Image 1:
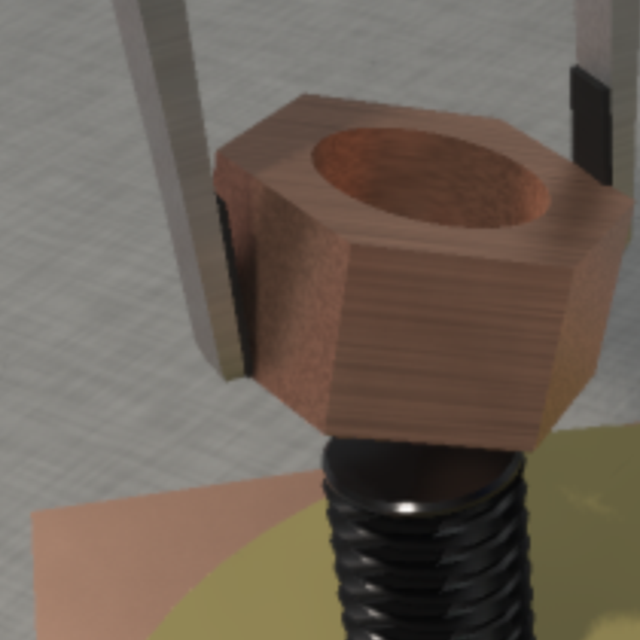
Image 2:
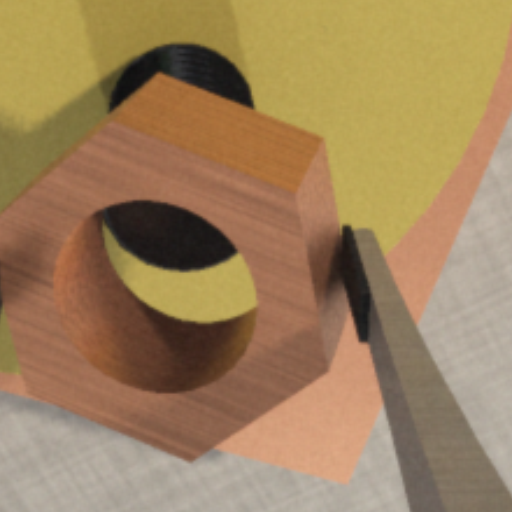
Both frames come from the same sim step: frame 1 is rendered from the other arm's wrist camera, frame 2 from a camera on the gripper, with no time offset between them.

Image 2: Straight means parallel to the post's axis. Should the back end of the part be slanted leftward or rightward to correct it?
It should be slanted rightward.
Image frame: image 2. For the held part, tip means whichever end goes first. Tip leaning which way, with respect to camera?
Away from the camera.
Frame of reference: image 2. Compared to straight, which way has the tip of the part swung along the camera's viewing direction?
Away from the camera
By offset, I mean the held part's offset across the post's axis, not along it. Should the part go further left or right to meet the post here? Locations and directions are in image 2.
left
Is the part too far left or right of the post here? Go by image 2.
right
